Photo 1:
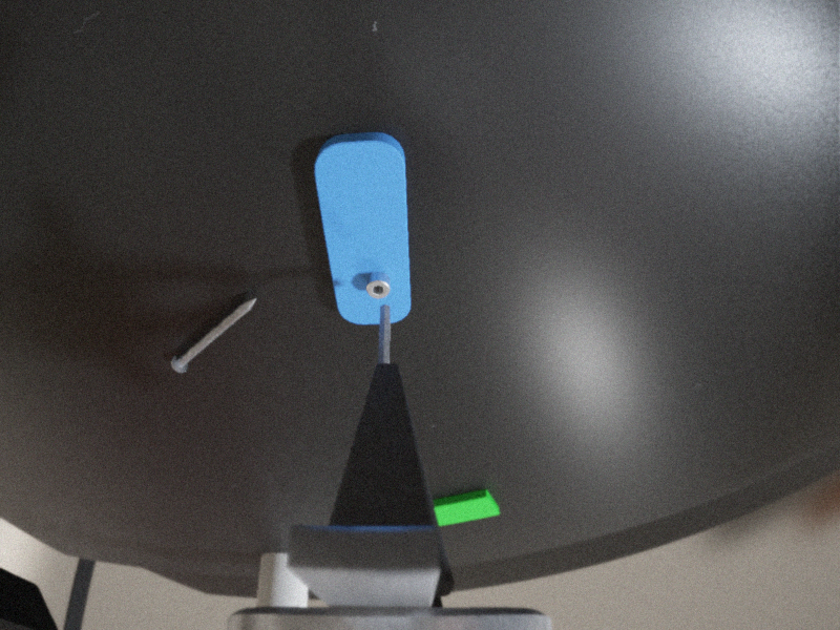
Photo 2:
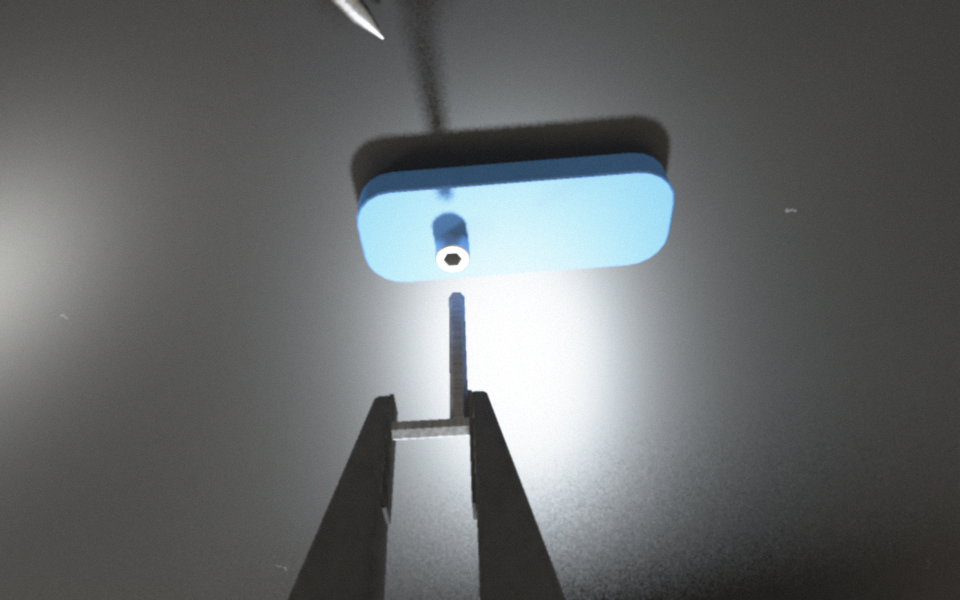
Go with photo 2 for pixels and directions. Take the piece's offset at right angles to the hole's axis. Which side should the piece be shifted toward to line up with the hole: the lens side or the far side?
the lens side
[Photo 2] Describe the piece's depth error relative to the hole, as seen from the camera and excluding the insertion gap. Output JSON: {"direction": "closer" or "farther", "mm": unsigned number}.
{"direction": "farther", "mm": 3}
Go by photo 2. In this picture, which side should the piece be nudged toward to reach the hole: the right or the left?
It should be nudged toward the left.
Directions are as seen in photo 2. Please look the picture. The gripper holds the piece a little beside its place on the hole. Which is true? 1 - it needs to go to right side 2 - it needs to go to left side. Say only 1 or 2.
2
